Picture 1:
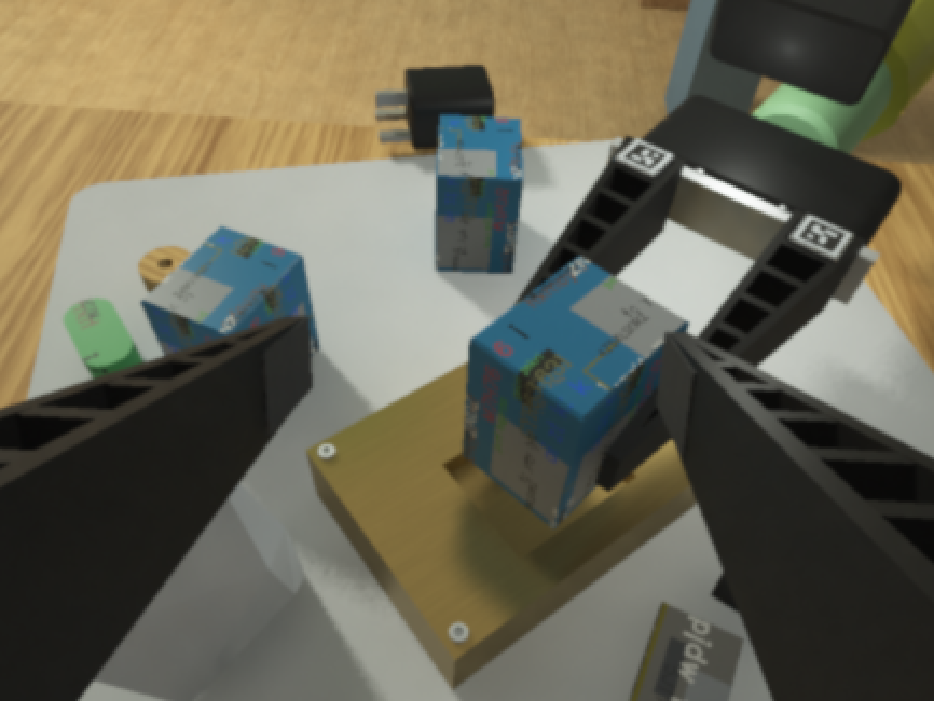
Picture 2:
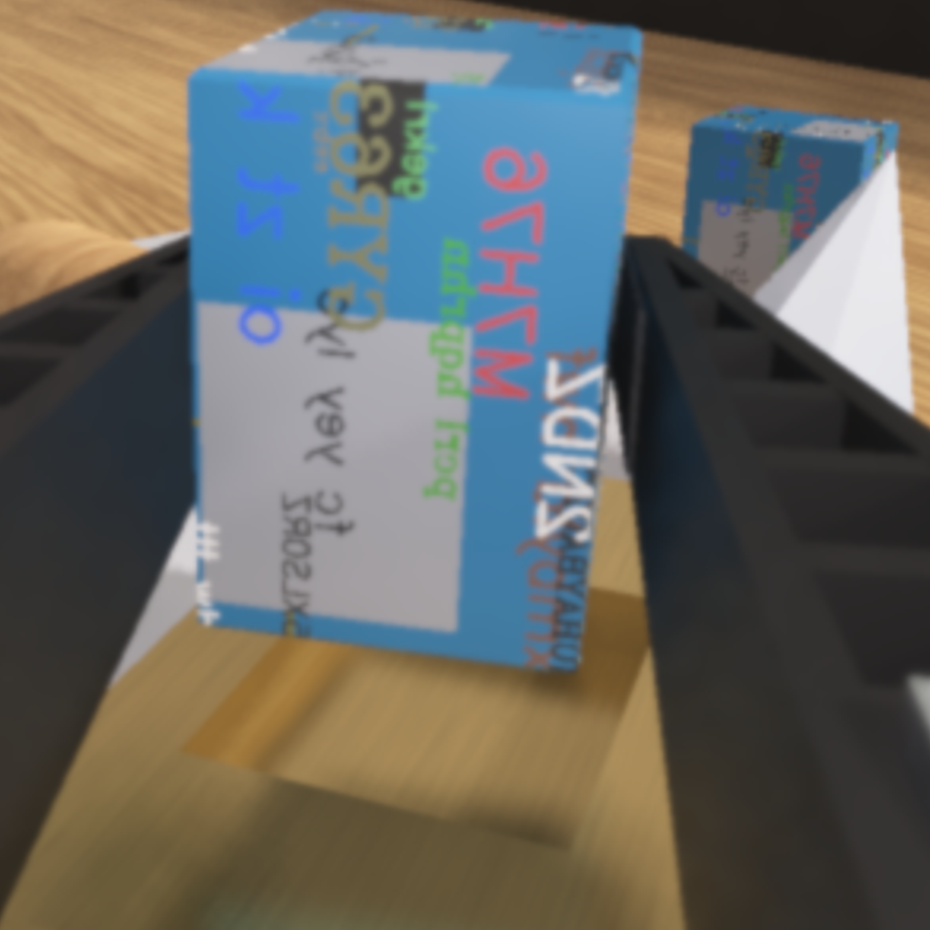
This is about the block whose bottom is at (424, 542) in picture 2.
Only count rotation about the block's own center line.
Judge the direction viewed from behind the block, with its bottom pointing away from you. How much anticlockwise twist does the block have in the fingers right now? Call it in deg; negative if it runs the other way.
-5
